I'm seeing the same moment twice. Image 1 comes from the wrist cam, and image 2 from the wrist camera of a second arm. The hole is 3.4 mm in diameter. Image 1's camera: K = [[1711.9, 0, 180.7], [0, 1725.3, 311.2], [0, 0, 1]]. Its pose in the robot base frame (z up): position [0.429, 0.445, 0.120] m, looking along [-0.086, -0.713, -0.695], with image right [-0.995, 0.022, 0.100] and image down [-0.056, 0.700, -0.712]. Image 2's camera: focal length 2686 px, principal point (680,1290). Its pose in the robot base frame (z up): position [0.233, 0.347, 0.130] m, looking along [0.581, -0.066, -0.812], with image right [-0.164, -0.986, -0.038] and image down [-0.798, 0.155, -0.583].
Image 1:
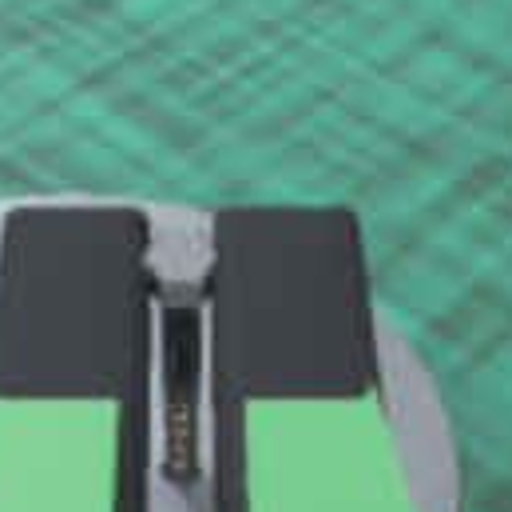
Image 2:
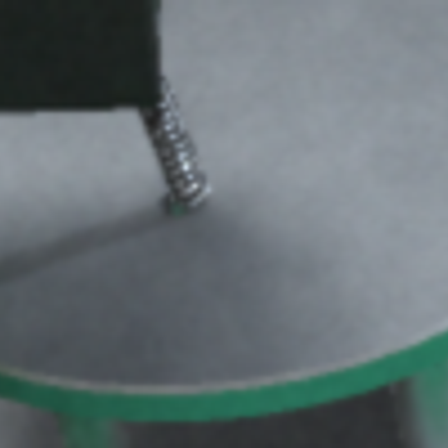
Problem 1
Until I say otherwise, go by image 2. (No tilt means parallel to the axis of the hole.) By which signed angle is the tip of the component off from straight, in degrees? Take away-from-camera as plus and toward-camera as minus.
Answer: -7°
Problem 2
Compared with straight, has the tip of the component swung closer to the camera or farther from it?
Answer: closer
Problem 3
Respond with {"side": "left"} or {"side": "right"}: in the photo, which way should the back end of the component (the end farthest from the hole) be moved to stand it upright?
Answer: {"side": "right"}
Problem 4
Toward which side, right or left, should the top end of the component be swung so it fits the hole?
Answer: right
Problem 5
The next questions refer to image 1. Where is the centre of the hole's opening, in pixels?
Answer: (180,469)
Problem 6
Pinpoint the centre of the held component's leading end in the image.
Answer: (181,457)
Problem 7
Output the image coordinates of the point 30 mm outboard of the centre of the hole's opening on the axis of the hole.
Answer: (226,171)
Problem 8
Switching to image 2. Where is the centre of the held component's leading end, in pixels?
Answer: (191,195)
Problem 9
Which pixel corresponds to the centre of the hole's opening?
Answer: (179,202)
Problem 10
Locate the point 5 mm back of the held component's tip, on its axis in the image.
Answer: (166,130)
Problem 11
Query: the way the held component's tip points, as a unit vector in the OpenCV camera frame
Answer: [0.23, 0.62, 0.75]
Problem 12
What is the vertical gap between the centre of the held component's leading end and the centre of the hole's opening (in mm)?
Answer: 0
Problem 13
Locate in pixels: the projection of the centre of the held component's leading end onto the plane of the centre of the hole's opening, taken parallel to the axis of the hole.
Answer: (192,201)
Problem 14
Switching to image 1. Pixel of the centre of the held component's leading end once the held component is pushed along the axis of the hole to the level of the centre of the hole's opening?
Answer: (180,460)
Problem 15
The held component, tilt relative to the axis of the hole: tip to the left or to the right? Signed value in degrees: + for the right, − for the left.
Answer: 4
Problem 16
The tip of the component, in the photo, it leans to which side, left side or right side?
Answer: right
